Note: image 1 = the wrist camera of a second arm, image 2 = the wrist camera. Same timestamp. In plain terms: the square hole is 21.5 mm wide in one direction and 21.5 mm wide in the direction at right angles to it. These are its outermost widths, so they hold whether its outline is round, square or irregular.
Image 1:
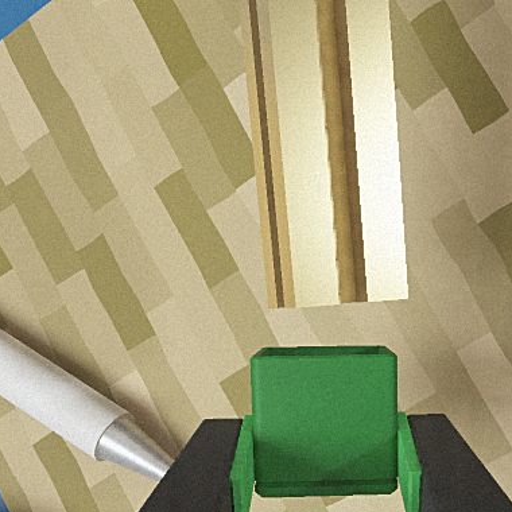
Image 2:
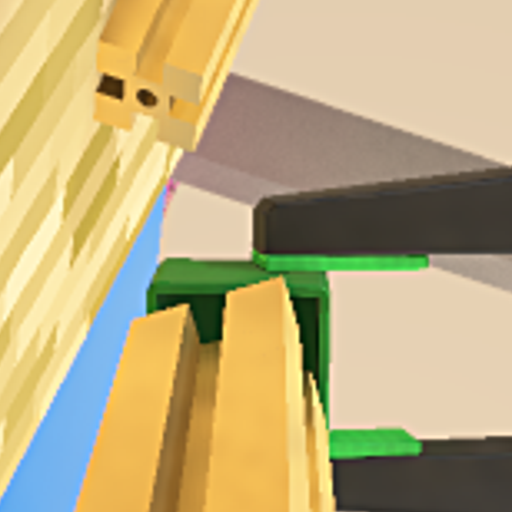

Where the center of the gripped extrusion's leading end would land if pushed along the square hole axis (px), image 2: [232, 359]
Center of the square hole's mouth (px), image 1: [323, 350]
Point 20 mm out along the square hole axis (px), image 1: [321, 237]
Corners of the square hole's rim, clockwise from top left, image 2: [156, 293], [320, 296], [316, 455], [158, 453]
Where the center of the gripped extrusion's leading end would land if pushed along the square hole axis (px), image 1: [335, 349]
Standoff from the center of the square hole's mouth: 8 mm
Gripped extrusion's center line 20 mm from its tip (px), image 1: [325, 189]
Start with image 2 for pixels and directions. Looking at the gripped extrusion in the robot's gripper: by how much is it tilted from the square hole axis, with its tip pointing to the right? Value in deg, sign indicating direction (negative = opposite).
0
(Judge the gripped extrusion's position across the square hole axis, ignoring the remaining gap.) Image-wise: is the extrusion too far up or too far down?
Too far up
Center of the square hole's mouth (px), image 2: [238, 376]
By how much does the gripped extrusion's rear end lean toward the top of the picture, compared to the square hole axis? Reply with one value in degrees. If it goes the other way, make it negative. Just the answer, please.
-4
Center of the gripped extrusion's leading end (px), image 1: [335, 303]
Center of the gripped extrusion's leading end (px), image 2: [230, 372]
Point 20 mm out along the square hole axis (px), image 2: [234, 408]
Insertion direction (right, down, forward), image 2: [-0.03, -0.38, 0.93]
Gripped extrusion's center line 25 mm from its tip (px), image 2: [226, 427]
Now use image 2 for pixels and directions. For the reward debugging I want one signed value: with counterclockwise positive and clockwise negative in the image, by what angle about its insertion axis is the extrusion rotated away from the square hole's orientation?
17°
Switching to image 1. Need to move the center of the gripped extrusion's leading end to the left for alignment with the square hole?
Yes
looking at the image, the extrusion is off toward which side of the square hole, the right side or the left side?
the right side
